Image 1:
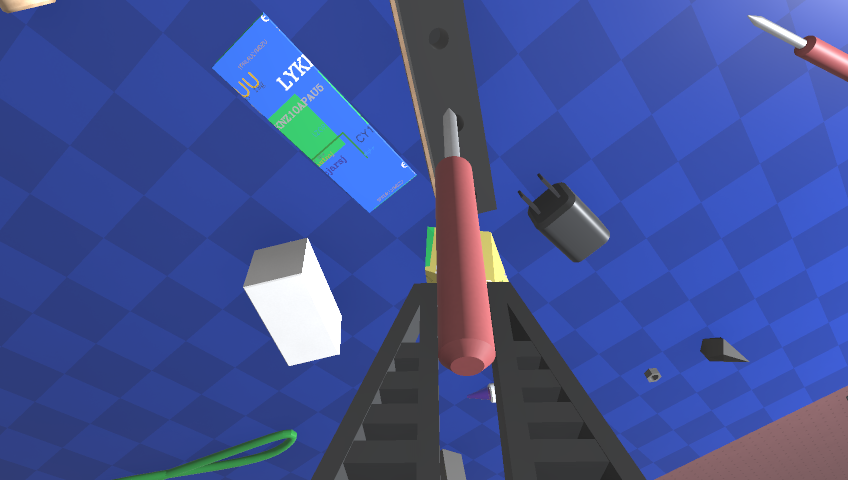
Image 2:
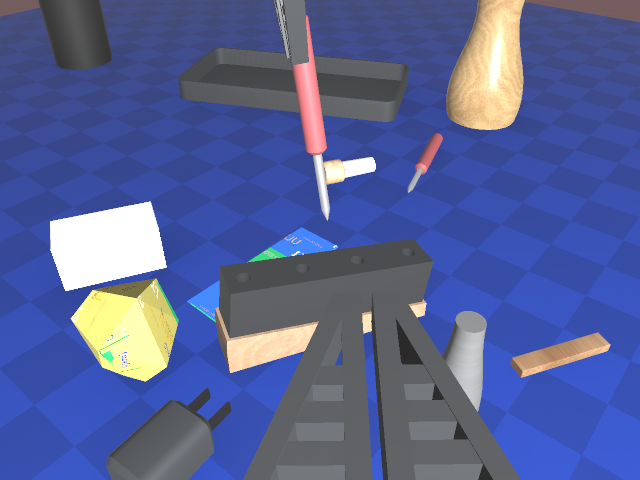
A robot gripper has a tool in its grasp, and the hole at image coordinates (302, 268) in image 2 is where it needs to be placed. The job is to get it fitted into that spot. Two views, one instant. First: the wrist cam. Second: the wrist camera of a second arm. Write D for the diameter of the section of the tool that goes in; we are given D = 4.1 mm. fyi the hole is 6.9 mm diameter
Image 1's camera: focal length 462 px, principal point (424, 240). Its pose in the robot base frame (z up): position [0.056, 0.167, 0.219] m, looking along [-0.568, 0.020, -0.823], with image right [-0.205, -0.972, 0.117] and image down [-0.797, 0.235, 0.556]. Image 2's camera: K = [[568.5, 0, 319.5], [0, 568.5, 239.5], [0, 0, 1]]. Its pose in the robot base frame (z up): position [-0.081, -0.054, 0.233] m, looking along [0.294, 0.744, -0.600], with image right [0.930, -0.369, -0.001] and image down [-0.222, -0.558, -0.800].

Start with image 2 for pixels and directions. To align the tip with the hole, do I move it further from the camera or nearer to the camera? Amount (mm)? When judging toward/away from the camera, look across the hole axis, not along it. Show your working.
Image 2: tip at (327, 220), hole at (302, 268)
Image 1: tip at (449, 109), hole at (454, 123)
Let g be the gap along the axis, d the offset away from image 2's camera, and s the offset to the right in image 2
s ≈ 8.8 mm
In image 2 it looks 24.2 mm out along the axis: 0.8 g + 0.6 d - 0.01 s = 24.2
In image 1 it looks -4.8 mm out along the axis: 0.27 g - 0.7 d - 0.65 s = -4.8
Solving: g = 24.3 mm, d = 8.1 mm
Answer: 8.1 mm nearer

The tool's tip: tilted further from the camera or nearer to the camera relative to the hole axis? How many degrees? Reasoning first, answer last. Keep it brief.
If it were straight, the tool would be seen about 58° from end-on
It's seen about 61° from end-on
Its rear end leans 61 - 58 = 3° further from the camera, so its tip points nearer to the camera
Answer: 3° nearer

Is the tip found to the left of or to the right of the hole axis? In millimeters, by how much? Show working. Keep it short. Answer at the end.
Tip at (327, 220), hole at (302, 268)
Gap along the axis ≈ 24.4 mm
Pushed straight in, it lands at (321, 260)
Its miss has a component of 17.7 px to the right
Scale that way ≈ 2.01 px/mm
Offset = 17.7 / 2.01 = 8.8 mm
Answer: 8.8 mm right
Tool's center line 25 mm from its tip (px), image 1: (451, 149)
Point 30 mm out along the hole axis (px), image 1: (469, 145)
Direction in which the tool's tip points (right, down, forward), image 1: [0.01, -0.66, 0.76]
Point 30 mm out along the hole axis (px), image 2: (309, 216)
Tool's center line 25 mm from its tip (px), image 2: (320, 172)
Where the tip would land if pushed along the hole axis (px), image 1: (439, 95)

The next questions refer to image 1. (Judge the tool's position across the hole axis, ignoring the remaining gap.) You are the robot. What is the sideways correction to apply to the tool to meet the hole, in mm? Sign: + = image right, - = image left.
+5.9 mm

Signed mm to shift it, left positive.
-5.9 mm
